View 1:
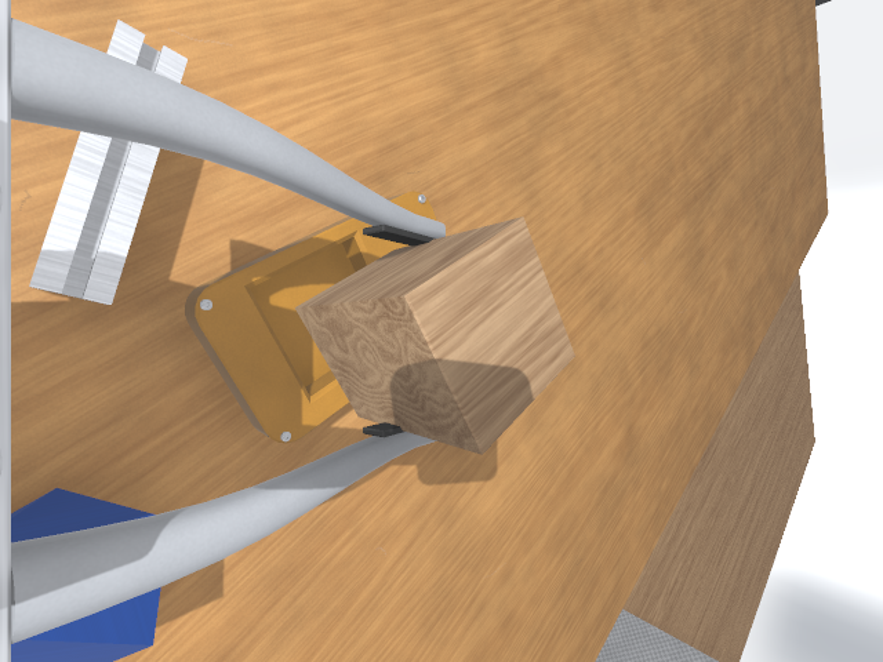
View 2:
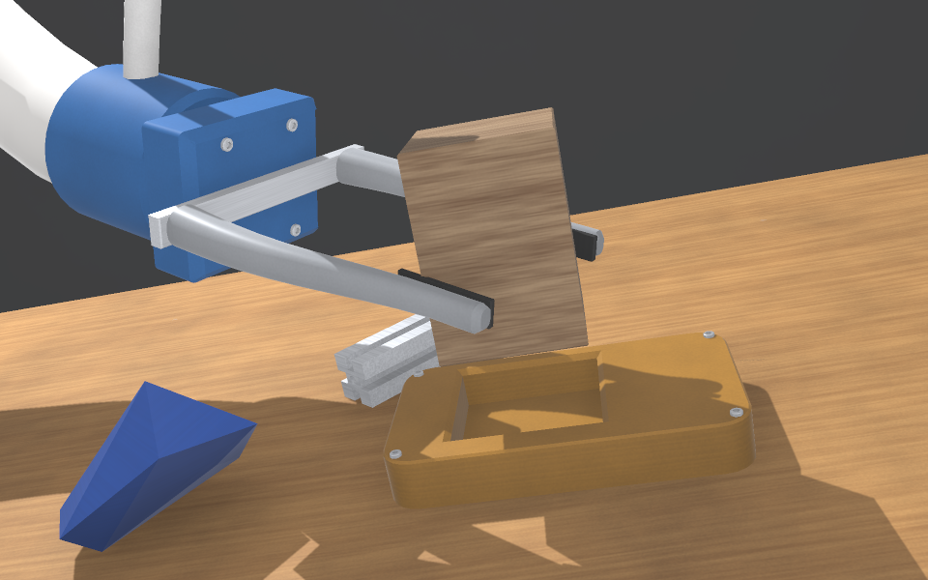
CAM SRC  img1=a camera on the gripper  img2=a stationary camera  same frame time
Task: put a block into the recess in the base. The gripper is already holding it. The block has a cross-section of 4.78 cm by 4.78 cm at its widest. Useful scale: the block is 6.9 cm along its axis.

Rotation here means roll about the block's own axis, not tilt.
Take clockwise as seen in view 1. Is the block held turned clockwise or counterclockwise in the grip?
Counterclockwise
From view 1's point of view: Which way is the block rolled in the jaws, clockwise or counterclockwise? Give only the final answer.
Counterclockwise
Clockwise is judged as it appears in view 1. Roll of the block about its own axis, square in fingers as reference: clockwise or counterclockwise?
Counterclockwise
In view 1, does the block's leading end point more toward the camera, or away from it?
Away
